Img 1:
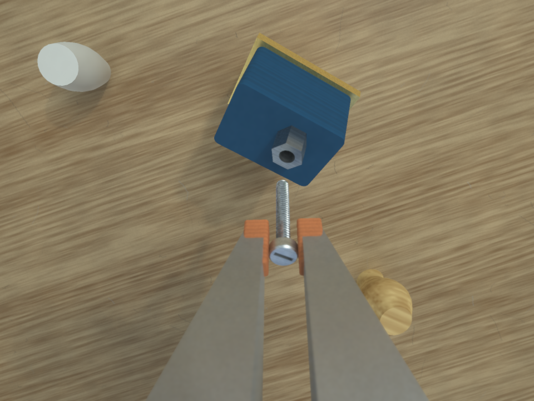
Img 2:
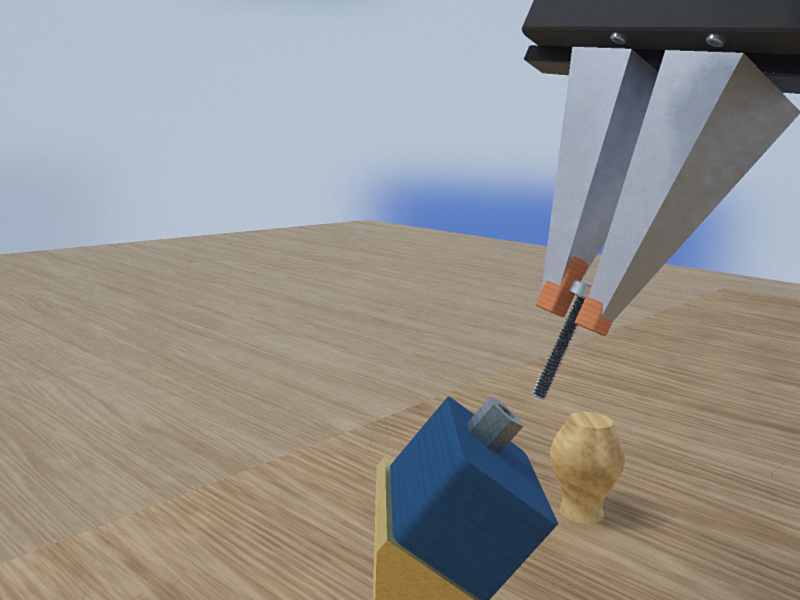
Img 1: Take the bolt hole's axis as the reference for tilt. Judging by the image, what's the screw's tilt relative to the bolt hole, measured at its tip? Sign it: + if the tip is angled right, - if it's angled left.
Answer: -10°
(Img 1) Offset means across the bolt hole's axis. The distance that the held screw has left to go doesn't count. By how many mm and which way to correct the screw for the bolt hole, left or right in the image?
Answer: 1.4 mm left
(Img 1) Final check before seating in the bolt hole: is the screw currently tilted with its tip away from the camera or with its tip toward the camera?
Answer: It is tilted with its tip 12° away from the camera.
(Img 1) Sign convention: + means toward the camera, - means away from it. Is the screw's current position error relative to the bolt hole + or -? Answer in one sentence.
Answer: The error is -.
